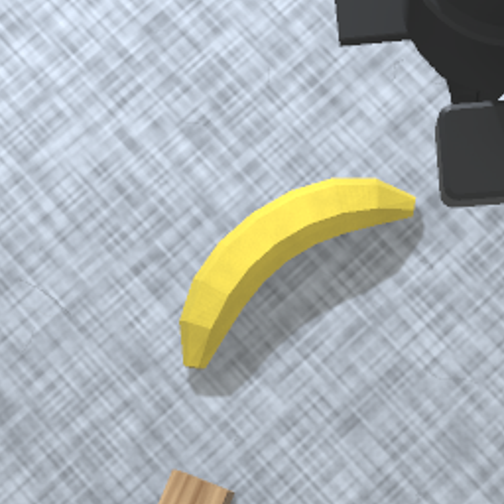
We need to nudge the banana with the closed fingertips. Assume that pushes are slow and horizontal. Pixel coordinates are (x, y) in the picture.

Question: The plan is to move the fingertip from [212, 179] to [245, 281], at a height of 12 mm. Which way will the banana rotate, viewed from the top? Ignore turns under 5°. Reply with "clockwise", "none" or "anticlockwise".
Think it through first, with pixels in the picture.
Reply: In the picture, it goes mostly down.
The center of mass is at [278, 247].
The push's line passes left of the center of mass.
Pushing down, left of the center of mass, turns it counterclockwise.
Answer: anticlockwise
